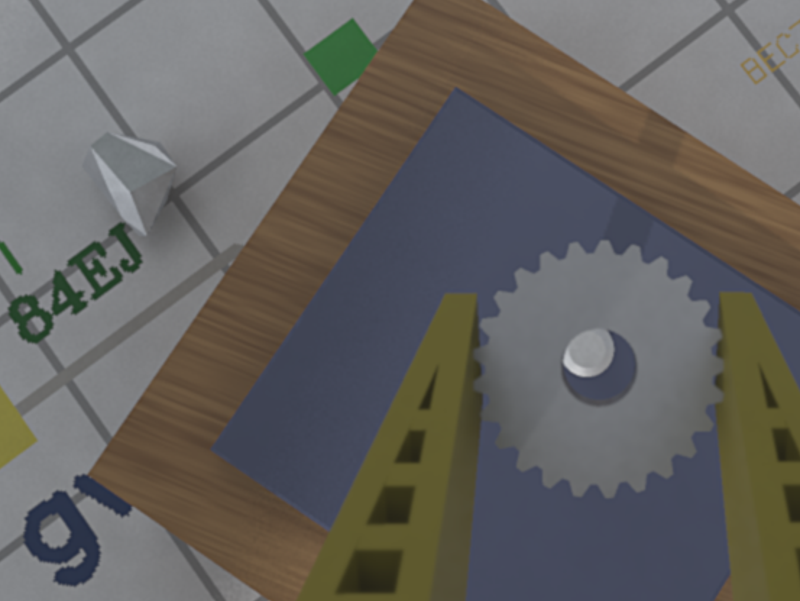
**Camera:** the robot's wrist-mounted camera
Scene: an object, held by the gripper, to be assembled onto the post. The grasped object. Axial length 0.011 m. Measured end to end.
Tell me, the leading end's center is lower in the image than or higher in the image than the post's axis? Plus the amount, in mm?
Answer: 0 mm

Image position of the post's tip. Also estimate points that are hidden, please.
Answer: x=587, y=349

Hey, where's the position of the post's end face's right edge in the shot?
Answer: x=605, y=349

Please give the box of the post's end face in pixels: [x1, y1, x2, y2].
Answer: [568, 331, 605, 368]

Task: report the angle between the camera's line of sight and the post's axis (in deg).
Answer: 2°

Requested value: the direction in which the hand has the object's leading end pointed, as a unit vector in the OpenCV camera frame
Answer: [0.00, 0.14, 0.99]

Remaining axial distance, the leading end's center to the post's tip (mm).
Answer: Hard to tell from nearly end-on: probably 28 to 50 mm. A side view would settle it.

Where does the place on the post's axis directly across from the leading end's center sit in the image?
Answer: x=584, y=361

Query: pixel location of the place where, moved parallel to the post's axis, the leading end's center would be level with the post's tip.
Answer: x=598, y=351

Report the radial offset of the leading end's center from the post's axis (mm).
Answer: 2 mm
